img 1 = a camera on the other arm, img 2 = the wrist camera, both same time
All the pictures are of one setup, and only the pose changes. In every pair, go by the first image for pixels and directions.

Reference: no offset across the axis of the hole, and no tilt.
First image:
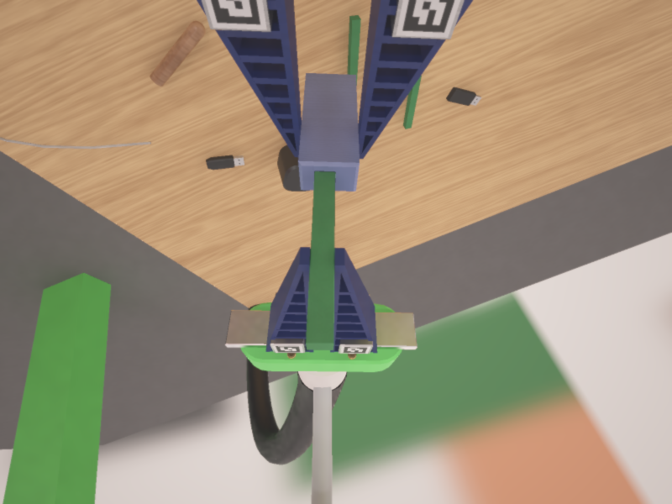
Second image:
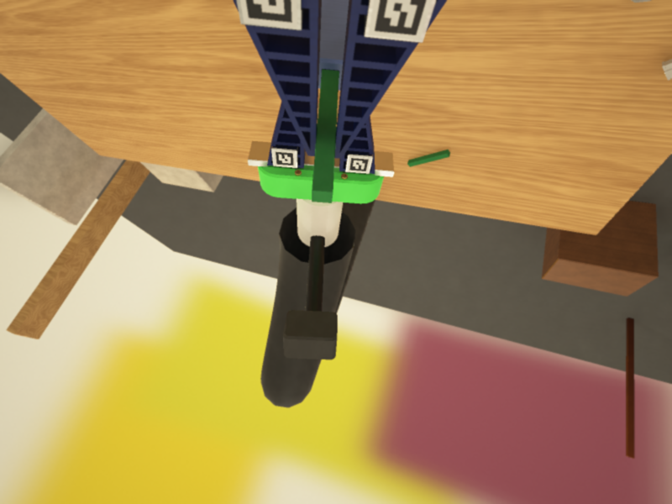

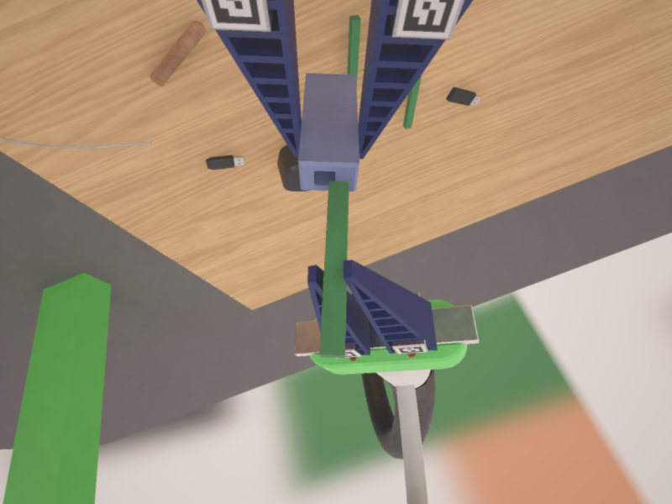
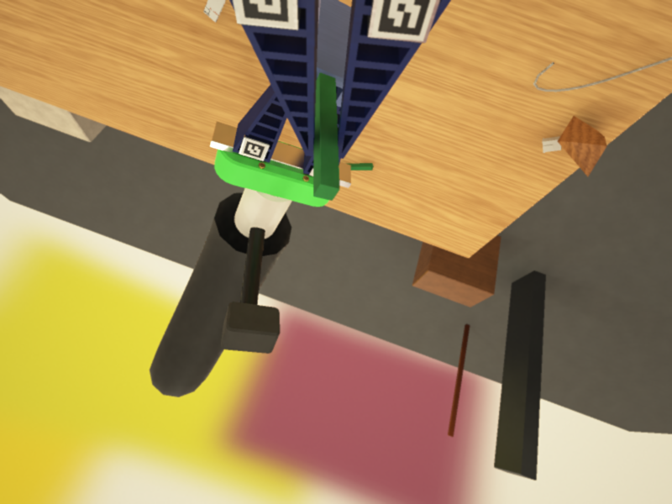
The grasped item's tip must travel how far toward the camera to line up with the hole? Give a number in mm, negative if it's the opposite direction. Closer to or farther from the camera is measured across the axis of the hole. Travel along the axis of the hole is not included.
4.7
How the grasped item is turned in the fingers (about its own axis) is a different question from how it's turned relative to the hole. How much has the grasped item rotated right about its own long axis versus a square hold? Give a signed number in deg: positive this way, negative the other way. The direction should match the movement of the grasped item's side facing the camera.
18
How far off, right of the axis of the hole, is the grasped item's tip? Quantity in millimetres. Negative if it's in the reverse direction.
6.3
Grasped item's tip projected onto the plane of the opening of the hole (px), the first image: (338, 185)
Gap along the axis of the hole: 0.8 mm

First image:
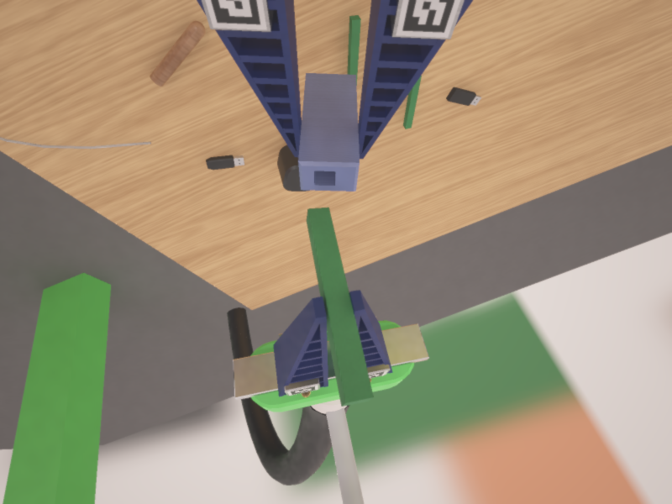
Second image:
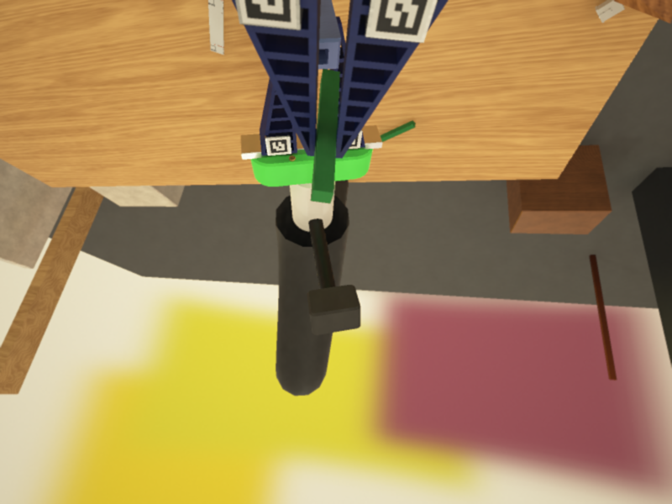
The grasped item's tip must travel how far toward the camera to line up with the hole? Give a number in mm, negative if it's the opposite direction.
2.0
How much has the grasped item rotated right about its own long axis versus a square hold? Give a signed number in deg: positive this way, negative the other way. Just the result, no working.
7
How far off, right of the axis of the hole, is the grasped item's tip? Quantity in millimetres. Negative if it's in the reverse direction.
-2.6
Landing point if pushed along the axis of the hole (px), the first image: (318, 181)
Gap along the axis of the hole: 18.0 mm

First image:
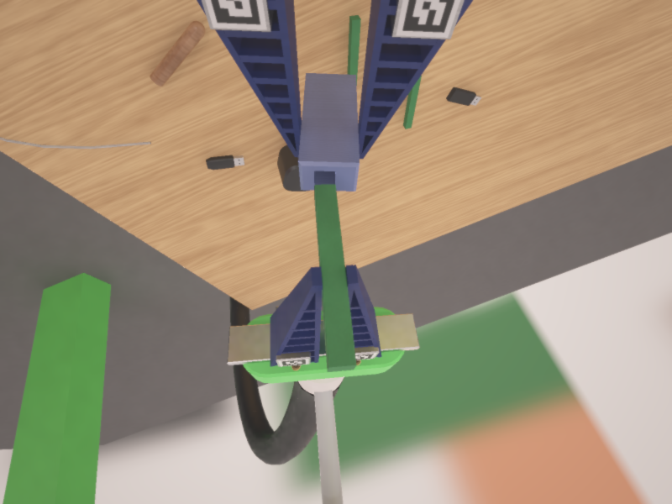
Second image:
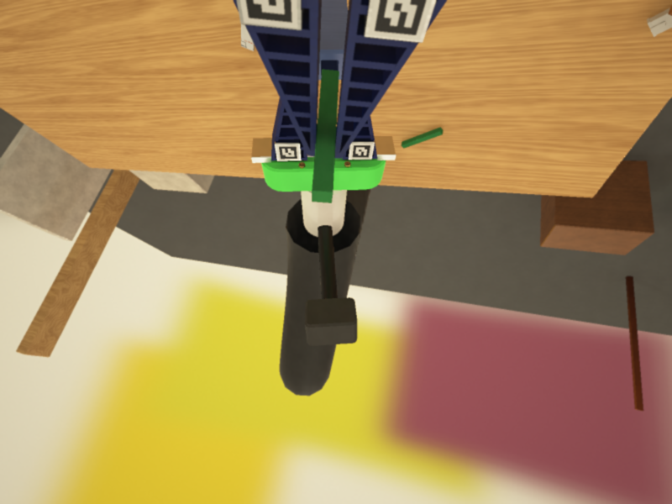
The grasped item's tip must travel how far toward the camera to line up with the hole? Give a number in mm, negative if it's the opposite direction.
0.1
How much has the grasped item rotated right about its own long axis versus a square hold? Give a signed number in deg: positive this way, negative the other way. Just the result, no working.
0
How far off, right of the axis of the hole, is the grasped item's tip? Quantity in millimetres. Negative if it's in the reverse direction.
0.1
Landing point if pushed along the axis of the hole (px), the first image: (325, 178)
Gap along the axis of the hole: 7.0 mm

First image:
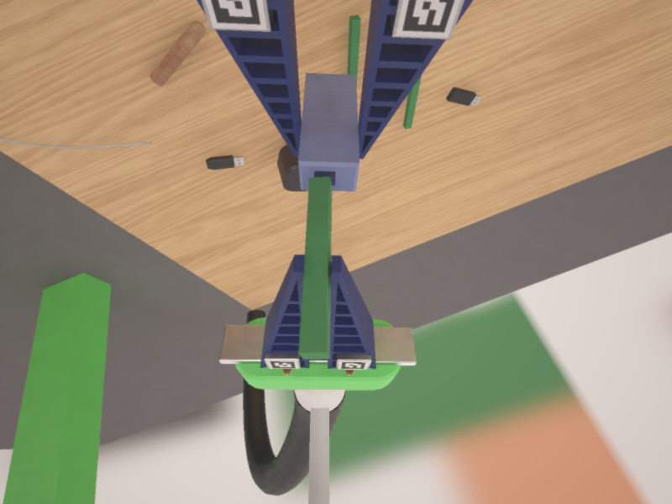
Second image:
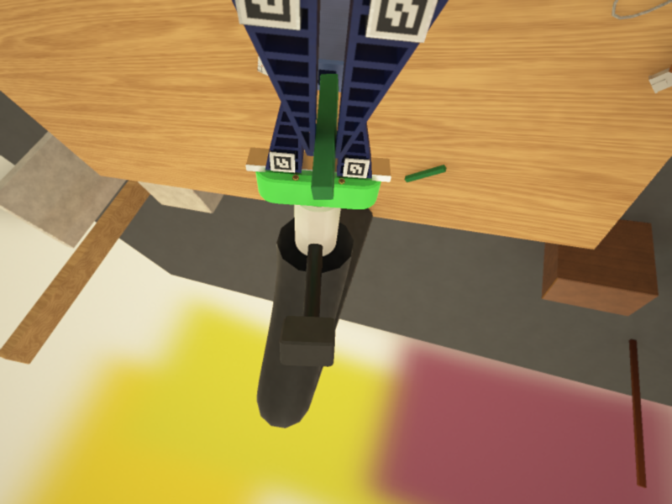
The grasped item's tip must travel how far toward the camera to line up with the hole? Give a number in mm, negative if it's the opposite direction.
0.3
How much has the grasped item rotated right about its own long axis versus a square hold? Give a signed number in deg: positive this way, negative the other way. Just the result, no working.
-8
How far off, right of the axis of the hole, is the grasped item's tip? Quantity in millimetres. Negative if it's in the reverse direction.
-1.7
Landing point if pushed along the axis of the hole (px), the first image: (321, 178)
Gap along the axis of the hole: 3.0 mm
